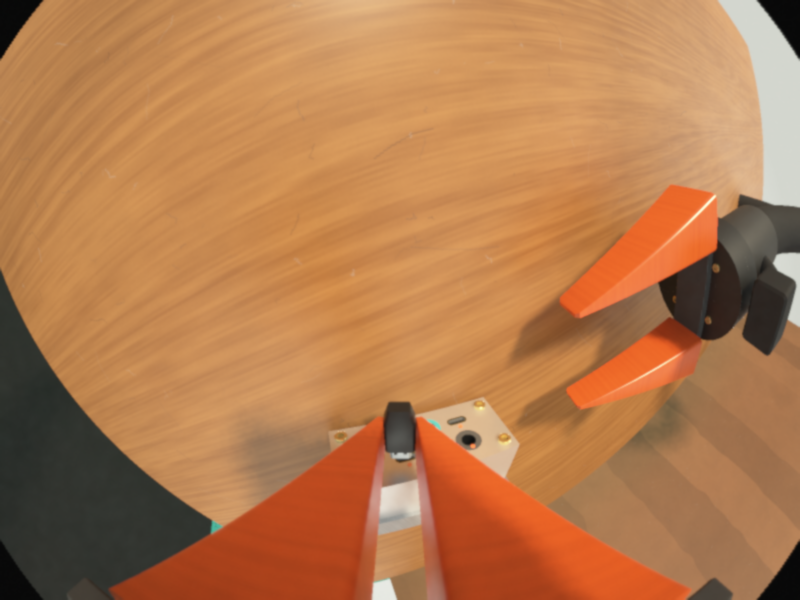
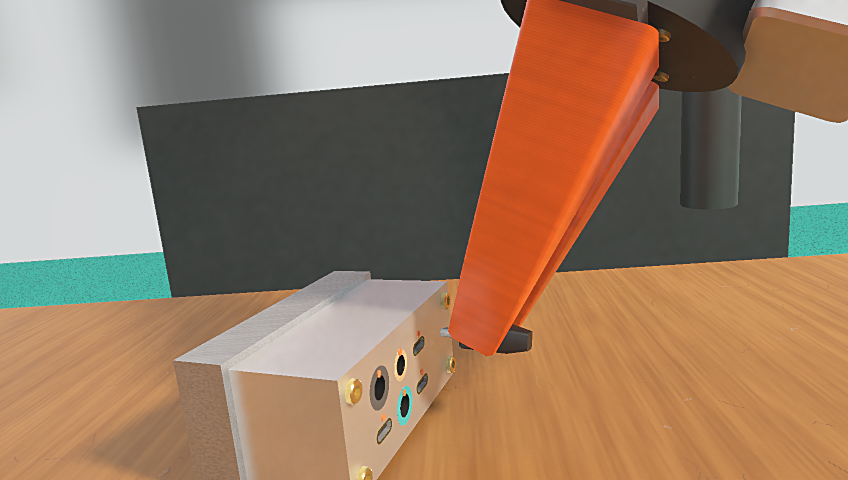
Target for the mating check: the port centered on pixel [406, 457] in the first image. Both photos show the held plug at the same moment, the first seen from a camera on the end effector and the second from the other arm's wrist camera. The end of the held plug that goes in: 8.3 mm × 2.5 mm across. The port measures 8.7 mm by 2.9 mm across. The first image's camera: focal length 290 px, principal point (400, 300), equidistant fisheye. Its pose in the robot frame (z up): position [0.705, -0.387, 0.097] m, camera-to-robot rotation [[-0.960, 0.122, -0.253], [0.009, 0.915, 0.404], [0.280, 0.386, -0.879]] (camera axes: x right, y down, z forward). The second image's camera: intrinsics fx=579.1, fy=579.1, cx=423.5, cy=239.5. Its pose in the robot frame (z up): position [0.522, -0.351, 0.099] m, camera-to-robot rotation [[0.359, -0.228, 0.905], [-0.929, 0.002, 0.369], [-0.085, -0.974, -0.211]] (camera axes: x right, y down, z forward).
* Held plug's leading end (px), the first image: (400, 456)
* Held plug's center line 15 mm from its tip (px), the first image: (399, 431)
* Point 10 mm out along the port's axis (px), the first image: (406, 443)
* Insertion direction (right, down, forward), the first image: [0.01, 0.91, 0.40]
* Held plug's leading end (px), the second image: (443, 331)
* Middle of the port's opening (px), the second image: (418, 345)
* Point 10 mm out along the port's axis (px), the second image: (448, 347)
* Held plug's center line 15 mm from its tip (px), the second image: (488, 336)
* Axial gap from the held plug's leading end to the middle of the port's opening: 7.6 mm
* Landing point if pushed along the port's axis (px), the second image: (421, 330)
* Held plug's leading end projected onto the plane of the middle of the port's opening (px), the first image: (400, 466)
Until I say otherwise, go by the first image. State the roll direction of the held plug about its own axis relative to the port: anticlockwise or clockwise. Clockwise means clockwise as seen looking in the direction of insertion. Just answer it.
Clockwise
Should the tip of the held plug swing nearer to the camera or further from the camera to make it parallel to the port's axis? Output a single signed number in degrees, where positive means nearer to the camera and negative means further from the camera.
-3
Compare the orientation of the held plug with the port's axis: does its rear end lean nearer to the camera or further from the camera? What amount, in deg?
3° further
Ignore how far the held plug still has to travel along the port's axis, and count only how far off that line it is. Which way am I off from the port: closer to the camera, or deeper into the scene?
Closer to the camera.
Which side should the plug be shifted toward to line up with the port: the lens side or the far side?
the far side
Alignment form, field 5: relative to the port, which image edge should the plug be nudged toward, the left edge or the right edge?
Right edge
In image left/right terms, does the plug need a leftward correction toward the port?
No
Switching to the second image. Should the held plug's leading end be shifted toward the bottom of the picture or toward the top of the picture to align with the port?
Down
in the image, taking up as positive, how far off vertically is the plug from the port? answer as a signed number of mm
+5.1 mm
